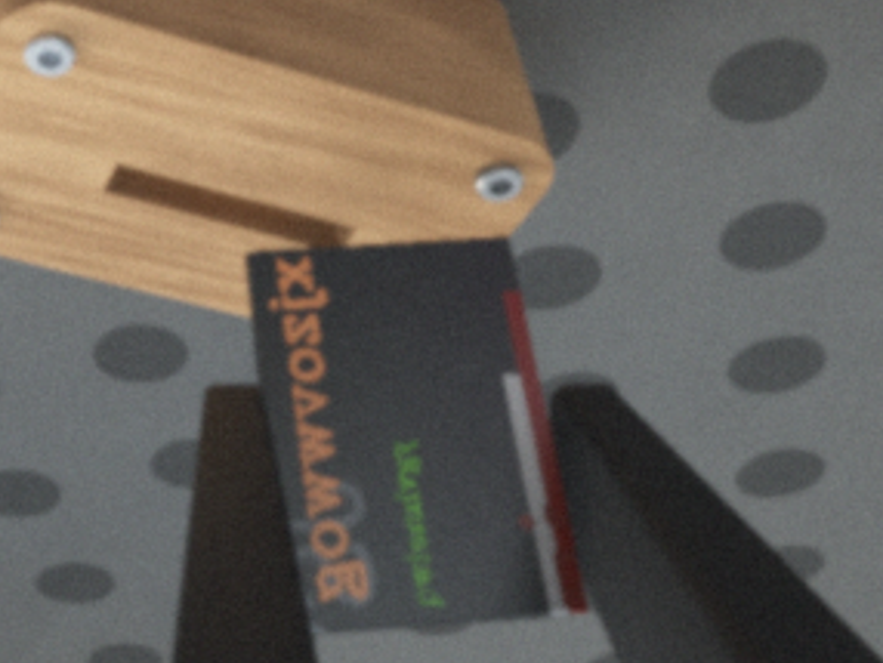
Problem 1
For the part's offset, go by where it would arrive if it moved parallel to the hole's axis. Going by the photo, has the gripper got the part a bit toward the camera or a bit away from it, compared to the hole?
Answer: A bit toward the camera, 5.4 mm.
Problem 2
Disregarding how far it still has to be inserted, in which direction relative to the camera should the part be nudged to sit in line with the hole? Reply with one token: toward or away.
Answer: away
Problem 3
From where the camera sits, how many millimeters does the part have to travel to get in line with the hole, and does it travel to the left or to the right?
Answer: 13.2 mm, to the left
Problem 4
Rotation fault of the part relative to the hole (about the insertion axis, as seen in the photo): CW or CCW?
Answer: CCW
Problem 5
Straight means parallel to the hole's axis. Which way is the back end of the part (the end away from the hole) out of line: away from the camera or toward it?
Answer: Away from the camera
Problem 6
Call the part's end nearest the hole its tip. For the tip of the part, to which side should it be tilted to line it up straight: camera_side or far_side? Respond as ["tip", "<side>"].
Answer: ["tip", "far_side"]
